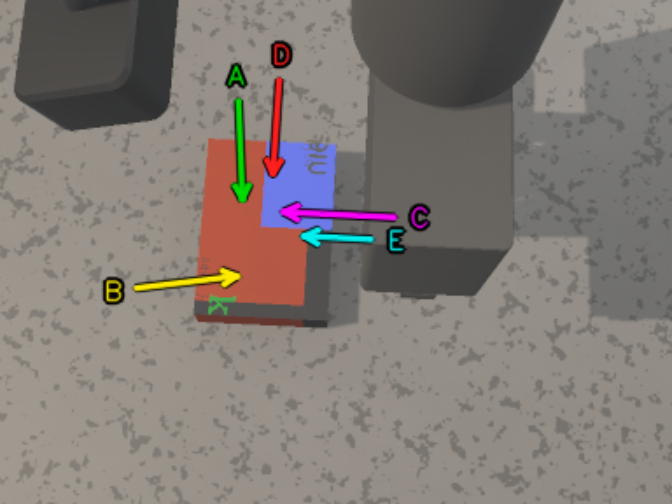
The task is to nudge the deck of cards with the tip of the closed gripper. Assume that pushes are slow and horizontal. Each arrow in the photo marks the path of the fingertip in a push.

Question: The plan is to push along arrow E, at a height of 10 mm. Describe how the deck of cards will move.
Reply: It slides along with almost no turn.
